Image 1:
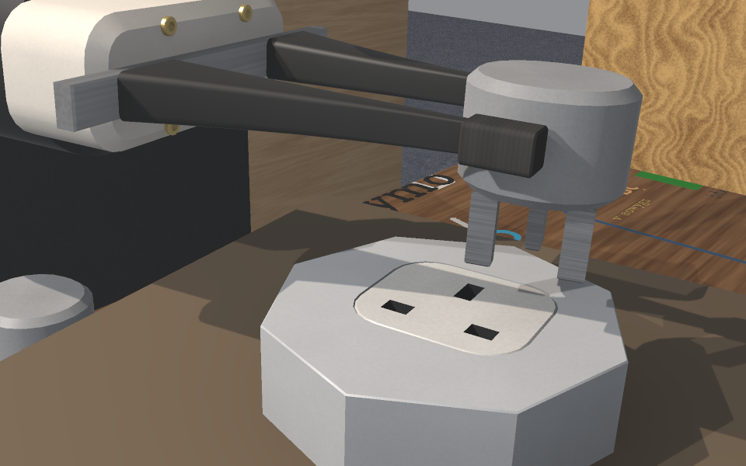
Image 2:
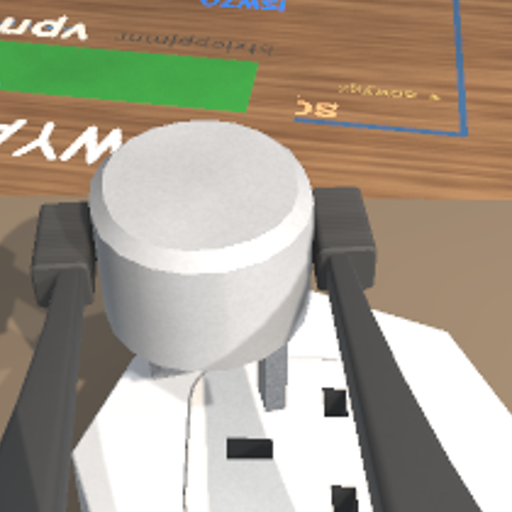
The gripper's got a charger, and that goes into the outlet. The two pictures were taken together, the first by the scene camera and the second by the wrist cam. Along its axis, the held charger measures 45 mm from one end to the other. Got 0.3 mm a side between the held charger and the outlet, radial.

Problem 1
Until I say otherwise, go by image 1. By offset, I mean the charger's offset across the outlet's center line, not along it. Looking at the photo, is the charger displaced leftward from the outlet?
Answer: No

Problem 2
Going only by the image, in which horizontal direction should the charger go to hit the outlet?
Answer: Leftward

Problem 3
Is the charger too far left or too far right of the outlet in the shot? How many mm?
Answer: Right, 16.7 mm

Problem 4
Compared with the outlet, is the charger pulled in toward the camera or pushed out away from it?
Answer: Pushed out

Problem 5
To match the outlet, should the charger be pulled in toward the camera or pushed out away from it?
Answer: Pulled in

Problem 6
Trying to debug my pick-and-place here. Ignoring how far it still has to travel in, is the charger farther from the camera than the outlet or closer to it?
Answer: Farther

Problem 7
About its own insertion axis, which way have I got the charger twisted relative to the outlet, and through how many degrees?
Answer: Counterclockwise, through 13.1 degrees.

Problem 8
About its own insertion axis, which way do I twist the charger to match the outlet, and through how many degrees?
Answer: Clockwise, through 13.1 degrees.

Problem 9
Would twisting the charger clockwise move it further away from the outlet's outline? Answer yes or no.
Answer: No

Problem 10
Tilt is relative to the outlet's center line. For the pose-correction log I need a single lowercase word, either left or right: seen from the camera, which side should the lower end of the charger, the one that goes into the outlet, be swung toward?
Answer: right

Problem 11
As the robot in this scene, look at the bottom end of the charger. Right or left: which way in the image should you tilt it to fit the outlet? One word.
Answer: right
